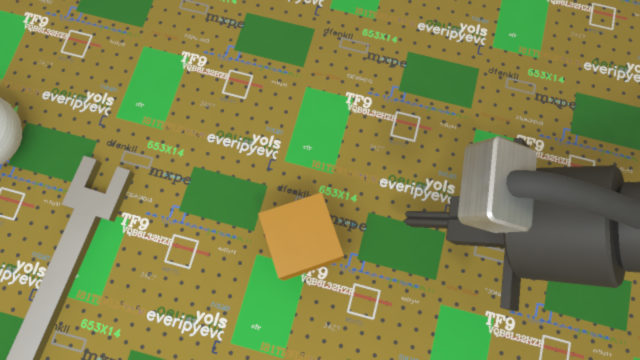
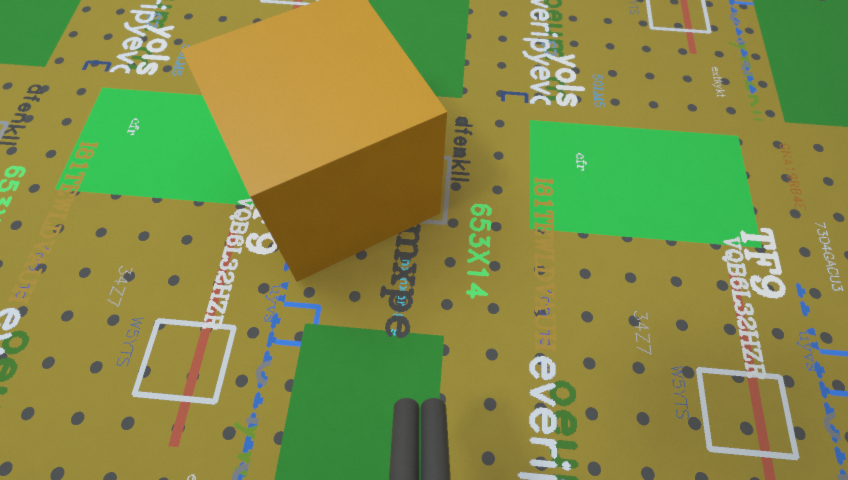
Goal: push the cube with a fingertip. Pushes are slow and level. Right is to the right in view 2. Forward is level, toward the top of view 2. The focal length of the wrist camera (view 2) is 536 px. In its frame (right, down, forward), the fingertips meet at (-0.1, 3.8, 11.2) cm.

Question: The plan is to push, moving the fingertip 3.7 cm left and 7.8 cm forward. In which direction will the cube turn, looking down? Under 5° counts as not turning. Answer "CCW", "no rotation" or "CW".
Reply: CW
